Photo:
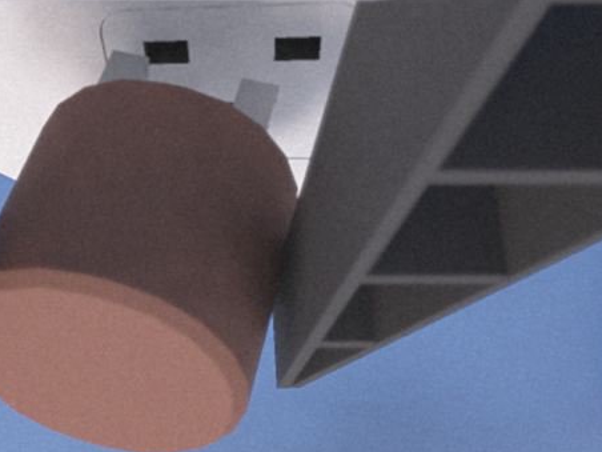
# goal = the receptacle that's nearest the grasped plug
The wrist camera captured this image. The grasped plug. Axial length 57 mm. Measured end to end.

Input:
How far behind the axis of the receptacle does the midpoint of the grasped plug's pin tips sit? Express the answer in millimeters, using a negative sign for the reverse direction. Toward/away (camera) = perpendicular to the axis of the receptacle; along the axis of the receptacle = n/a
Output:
-0.5
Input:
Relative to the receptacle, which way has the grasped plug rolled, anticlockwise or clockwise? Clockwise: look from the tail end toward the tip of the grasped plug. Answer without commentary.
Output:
Clockwise
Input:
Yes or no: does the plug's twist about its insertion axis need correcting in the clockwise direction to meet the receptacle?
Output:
No
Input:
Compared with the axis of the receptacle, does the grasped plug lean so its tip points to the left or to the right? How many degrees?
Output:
10.5 deg right
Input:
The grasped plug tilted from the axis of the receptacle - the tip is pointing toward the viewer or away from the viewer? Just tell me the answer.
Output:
Away
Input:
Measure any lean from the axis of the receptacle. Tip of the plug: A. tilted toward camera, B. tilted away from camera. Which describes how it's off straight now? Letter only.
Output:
B
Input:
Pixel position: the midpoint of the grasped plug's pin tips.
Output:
[189, 120]
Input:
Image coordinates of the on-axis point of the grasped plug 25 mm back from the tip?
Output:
[152, 222]
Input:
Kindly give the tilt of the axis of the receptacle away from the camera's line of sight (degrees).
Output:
47.8
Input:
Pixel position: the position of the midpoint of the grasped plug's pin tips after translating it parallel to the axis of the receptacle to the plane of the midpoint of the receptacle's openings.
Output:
[192, 86]
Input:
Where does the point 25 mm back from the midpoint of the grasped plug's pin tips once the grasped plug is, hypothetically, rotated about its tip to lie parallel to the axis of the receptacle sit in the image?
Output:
[179, 241]
